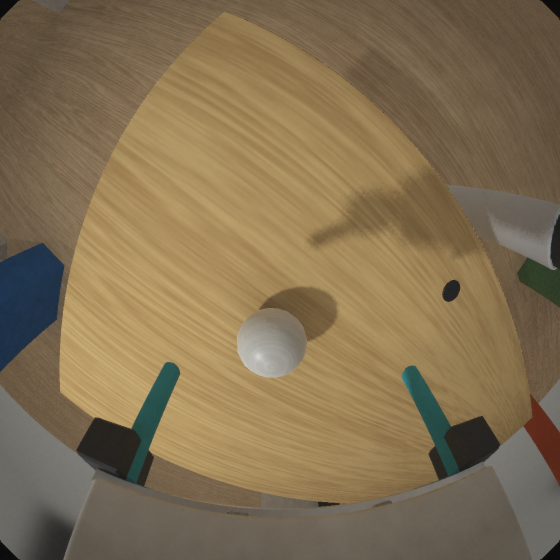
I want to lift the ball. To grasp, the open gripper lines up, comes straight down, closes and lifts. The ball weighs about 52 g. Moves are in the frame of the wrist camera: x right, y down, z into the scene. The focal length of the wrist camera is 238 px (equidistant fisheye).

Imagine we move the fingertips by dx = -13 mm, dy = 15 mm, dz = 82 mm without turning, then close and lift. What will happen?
It's held firmly, and lifts cleanly.

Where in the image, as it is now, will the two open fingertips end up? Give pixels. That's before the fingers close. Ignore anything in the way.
[206, 349] and [337, 354]

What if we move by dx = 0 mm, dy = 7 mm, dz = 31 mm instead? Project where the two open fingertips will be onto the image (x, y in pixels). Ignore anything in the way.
[201, 362] and [377, 365]

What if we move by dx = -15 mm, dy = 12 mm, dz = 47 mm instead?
[188, 359] and [347, 365]

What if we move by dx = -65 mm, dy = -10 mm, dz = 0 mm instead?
[82, 335] and [268, 360]

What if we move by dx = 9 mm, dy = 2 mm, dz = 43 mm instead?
[221, 348] and [383, 350]

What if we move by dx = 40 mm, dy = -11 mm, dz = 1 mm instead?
[263, 349] and [460, 341]

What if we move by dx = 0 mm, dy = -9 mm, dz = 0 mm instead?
[178, 349] and [403, 353]

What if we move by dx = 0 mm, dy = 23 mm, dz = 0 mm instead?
[186, 410] and [395, 410]

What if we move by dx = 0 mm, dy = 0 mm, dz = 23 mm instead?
[196, 354] and [383, 357]
